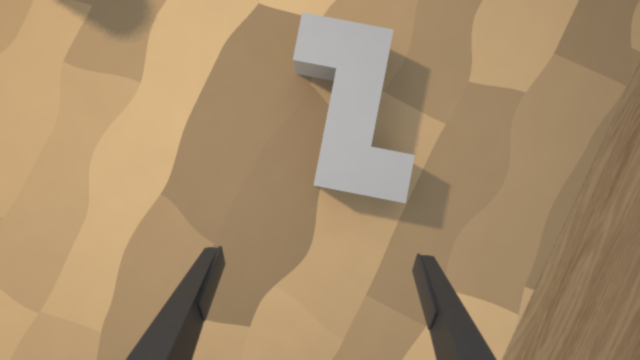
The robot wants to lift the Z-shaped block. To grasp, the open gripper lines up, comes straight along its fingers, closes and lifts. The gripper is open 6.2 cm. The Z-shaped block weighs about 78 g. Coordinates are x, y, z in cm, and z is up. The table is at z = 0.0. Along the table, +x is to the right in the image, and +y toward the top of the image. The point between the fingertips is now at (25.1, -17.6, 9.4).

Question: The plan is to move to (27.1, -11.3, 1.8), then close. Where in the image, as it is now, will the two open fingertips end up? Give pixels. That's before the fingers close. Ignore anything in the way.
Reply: (301, 114) and (409, 117)

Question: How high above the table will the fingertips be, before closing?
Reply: 1.8 cm

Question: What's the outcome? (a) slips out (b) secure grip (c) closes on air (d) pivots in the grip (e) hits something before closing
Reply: b

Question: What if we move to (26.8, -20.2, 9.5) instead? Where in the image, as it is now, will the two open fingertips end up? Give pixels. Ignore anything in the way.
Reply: (275, 336) and (469, 343)
